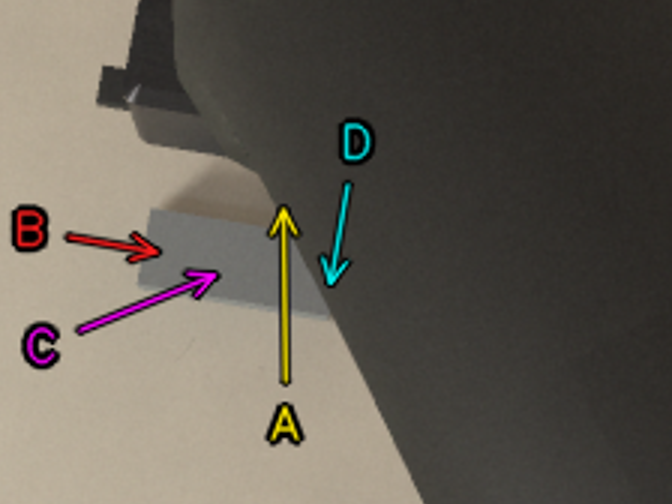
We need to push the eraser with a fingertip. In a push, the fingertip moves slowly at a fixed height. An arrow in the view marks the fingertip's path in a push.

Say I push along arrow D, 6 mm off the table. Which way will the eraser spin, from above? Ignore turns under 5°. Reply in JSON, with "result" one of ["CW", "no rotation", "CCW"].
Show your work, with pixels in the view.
The push goes from [348, 184] to [330, 283].
In the view, it goes mostly down.
The center of mass is at [240, 265].
The push's line passes right of the center of mass.
Pushing down, right of the center of mass, turns it clockwise.
Answer: {"result": "CW"}
